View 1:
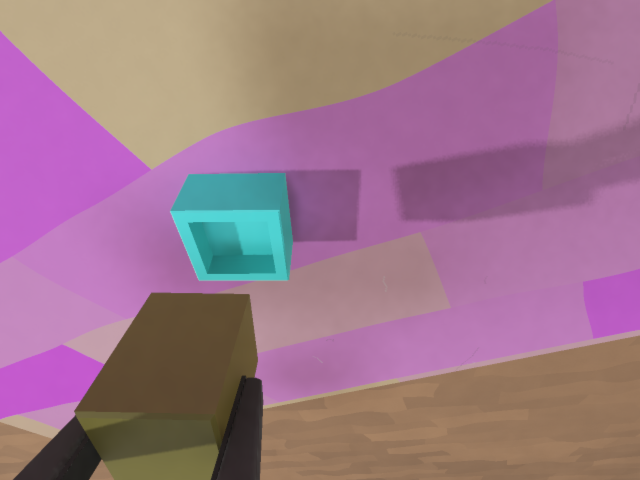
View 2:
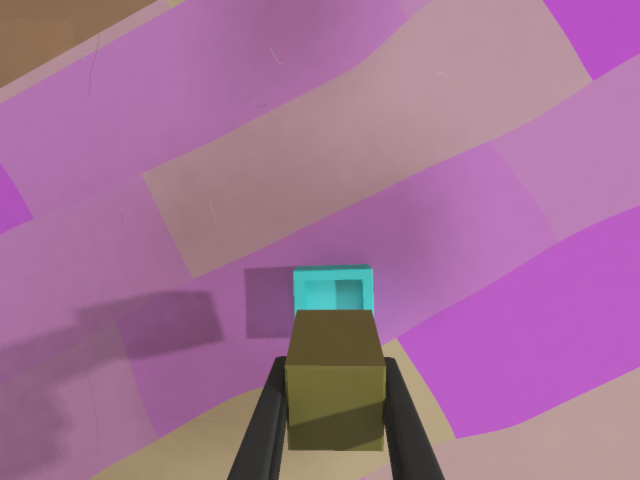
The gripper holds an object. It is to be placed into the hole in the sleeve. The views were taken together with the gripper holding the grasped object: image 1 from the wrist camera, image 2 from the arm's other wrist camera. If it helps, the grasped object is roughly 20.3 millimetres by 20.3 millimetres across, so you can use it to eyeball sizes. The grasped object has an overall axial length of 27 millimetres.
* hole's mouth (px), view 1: (234, 249)
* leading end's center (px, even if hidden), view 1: (209, 326)
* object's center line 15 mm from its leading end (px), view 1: (185, 386)
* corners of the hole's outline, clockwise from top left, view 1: (187, 222), (267, 221), (276, 273), (207, 274)
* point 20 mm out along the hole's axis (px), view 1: (219, 309)
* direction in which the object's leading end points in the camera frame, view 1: [0.02, -0.52, 0.86]
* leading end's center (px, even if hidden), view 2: (334, 342)
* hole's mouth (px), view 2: (333, 309)
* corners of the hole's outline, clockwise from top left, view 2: (303, 280), (362, 279), (364, 338), (305, 339)
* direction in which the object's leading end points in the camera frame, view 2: [0.03, -0.22, 0.97]
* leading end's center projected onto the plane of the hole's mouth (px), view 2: (334, 318)
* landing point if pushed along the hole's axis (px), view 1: (232, 241)
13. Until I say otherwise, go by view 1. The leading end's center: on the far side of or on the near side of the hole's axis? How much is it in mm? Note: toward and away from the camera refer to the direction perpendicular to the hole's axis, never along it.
near side, 2.9 mm
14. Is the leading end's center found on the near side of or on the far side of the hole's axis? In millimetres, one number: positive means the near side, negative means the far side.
2.9
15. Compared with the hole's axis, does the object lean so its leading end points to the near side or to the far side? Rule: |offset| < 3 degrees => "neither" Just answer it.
far side
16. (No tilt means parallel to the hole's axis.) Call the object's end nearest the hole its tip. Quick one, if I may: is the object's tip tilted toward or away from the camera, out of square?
Away
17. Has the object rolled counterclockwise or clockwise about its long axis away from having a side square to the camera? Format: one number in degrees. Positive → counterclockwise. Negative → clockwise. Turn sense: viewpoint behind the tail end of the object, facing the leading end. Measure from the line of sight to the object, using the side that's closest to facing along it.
24
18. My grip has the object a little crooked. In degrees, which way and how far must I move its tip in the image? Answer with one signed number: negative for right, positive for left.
4°
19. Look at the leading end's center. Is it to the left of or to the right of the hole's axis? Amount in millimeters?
left, 1.2 mm
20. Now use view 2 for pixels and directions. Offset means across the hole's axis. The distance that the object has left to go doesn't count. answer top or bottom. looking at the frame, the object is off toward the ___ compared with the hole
bottom
